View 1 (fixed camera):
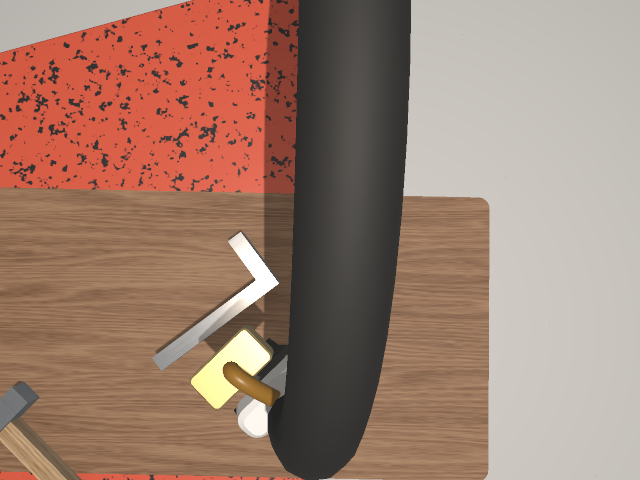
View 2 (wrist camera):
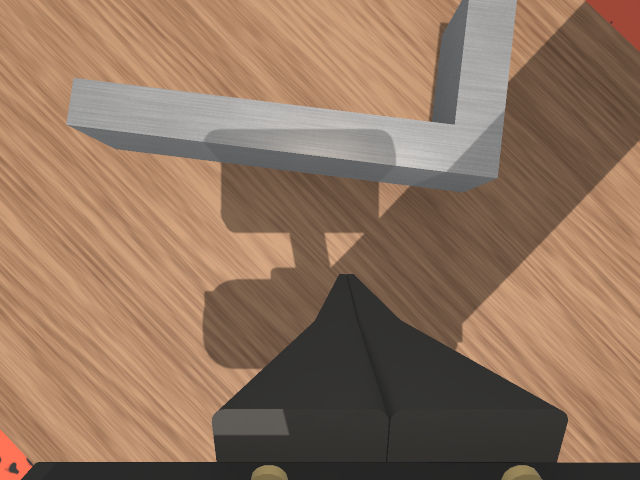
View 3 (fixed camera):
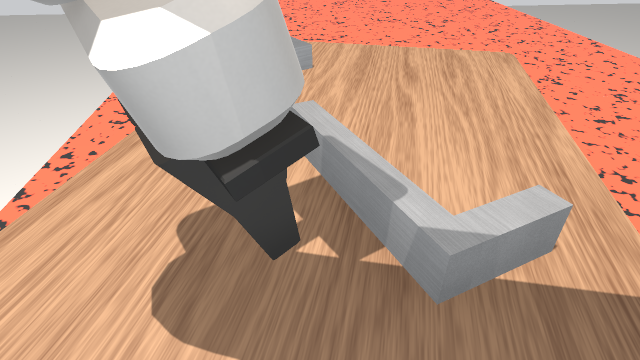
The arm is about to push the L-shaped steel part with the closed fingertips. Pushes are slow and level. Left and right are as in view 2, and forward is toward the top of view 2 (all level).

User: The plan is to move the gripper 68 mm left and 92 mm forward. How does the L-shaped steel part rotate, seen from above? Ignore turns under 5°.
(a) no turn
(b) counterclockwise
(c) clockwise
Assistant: c
